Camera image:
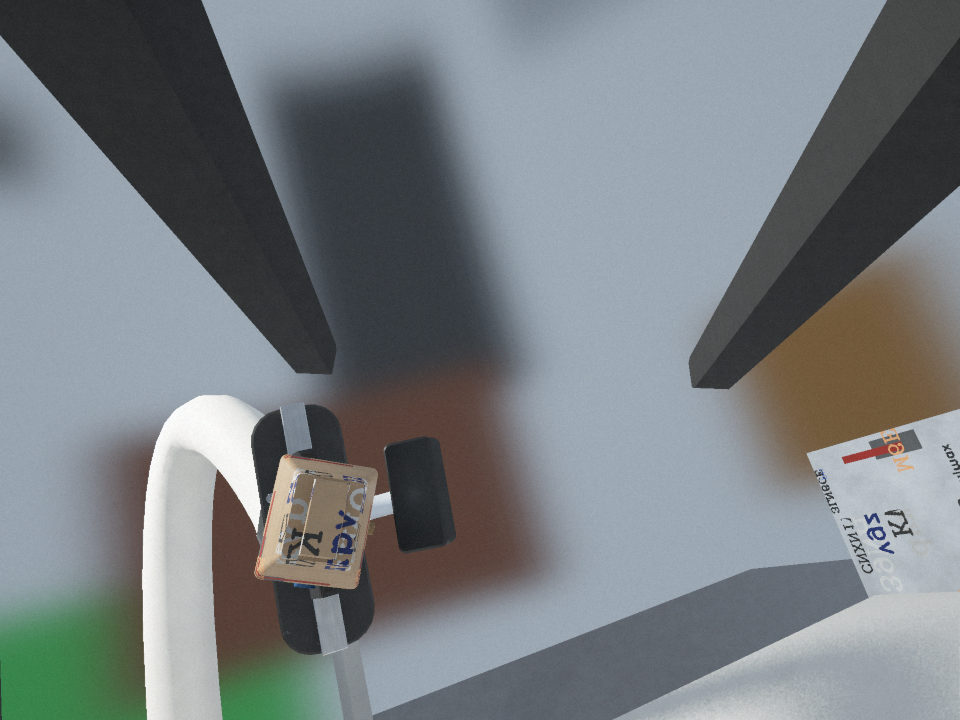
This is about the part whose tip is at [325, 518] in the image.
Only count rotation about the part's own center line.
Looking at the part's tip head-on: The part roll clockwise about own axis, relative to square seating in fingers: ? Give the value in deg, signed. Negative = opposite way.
22
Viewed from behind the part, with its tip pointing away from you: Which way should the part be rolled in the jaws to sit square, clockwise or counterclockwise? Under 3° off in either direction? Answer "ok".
clockwise
